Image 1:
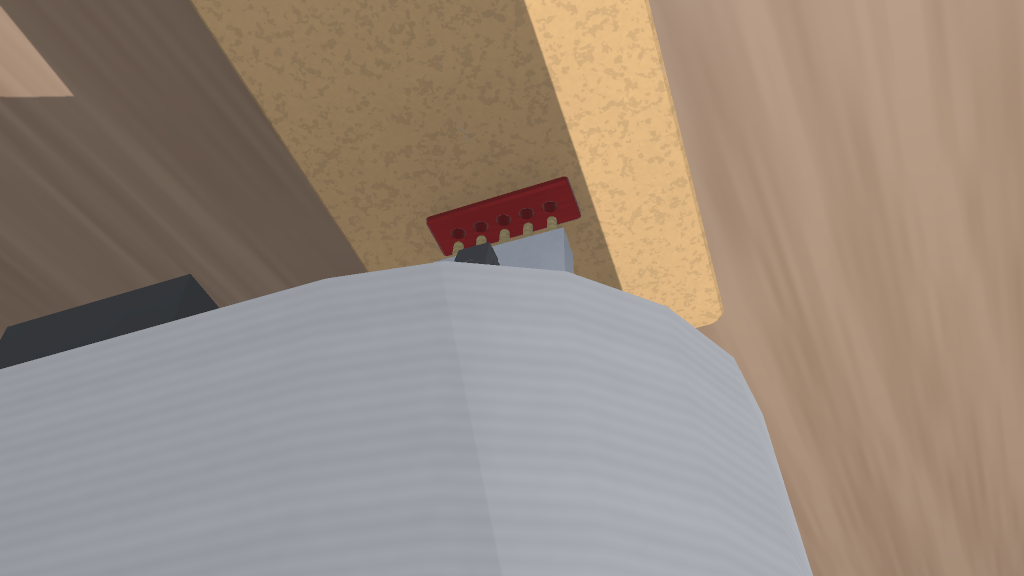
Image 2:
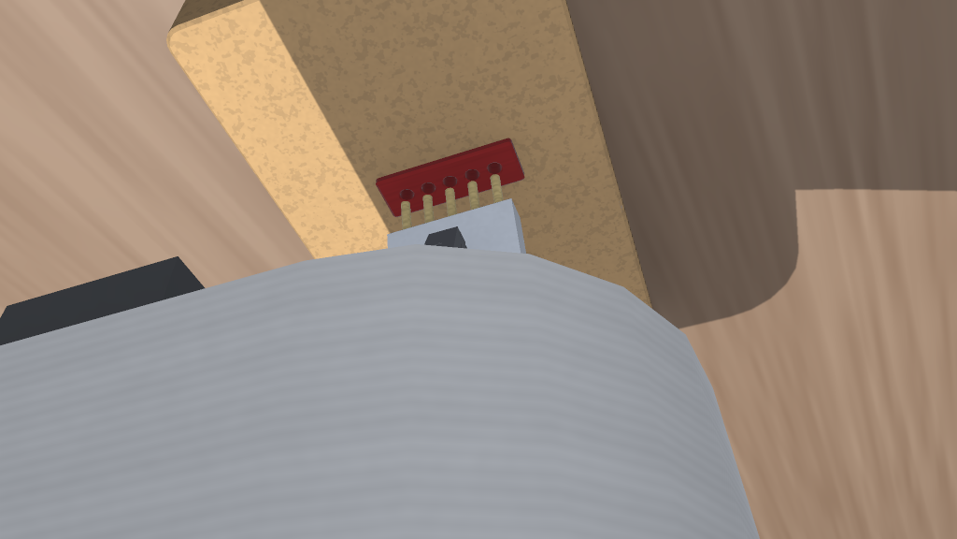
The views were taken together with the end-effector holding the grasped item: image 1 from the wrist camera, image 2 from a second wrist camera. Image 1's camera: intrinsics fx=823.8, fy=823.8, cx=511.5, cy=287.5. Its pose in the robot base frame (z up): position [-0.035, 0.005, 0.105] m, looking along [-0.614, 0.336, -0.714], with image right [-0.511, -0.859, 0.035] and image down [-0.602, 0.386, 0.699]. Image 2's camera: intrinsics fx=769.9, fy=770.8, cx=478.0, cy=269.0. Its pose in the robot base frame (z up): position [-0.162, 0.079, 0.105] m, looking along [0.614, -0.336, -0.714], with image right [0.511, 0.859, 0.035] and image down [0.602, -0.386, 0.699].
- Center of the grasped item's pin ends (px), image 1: [504, 233]
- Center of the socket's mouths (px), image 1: [503, 221]
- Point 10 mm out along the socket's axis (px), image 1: [505, 268]
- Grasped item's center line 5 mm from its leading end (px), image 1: [503, 251]
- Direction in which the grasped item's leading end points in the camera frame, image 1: [0.04, -0.57, 0.82]
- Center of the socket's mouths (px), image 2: [450, 182]
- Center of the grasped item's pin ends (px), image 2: [449, 190]
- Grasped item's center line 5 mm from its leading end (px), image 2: [452, 217]
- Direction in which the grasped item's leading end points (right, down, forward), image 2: [-0.10, -0.81, 0.58]
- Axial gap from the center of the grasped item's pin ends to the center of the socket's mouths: 0.0023 m
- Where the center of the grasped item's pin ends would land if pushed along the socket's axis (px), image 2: [449, 181]
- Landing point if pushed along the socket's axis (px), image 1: [504, 222]
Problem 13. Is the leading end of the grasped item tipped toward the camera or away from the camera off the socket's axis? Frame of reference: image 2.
Toward
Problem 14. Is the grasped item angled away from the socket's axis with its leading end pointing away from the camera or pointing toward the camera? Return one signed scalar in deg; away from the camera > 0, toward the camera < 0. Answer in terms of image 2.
-10
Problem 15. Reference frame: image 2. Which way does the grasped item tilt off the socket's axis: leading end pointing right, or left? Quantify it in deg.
4° left
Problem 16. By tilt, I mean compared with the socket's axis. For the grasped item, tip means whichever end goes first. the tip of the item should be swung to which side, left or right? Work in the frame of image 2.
right
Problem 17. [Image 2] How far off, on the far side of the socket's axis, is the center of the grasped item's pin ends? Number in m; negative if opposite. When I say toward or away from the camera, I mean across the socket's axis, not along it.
-0.0002
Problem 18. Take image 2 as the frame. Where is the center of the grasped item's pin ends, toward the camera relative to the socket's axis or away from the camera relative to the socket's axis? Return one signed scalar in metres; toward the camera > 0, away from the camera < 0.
0.0002
